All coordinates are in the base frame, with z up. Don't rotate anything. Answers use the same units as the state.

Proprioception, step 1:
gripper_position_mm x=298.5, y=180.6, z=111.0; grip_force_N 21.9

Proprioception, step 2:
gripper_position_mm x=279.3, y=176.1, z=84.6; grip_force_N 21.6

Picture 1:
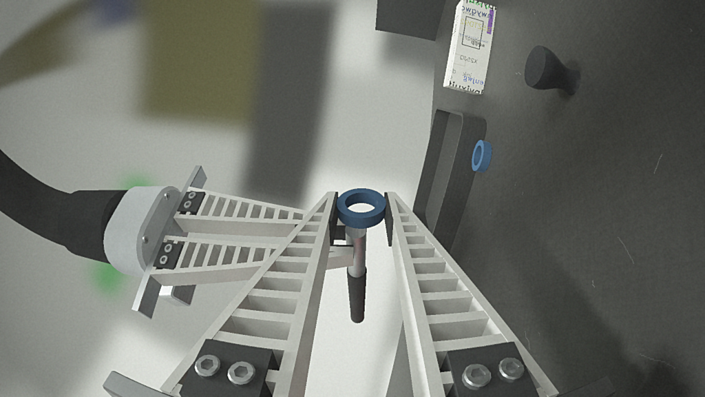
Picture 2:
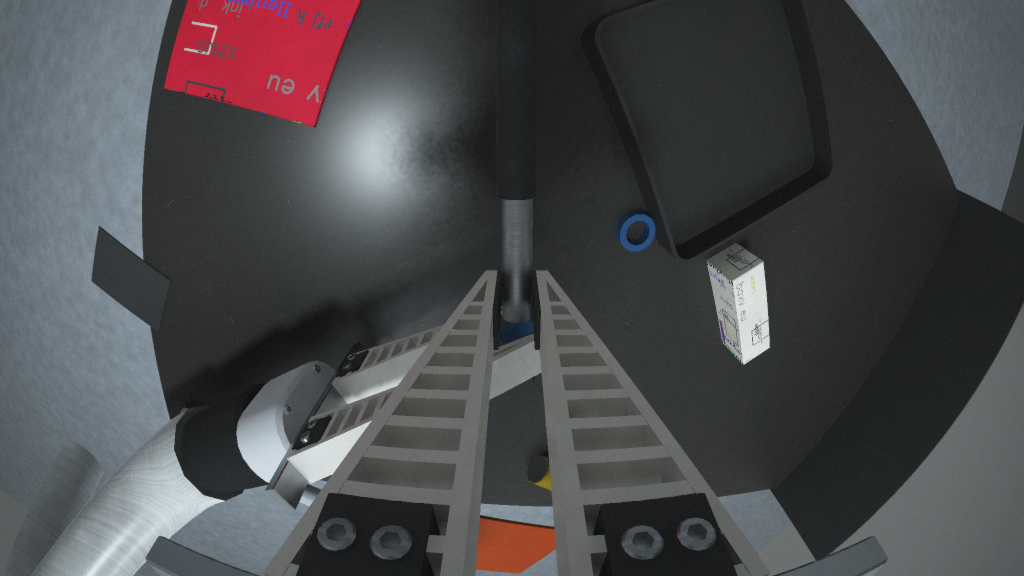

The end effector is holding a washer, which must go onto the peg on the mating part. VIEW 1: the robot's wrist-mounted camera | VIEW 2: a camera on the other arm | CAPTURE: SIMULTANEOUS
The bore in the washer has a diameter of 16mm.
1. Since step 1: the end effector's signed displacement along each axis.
x=-19.2, y=-4.5, z=-26.4
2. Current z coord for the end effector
84.6
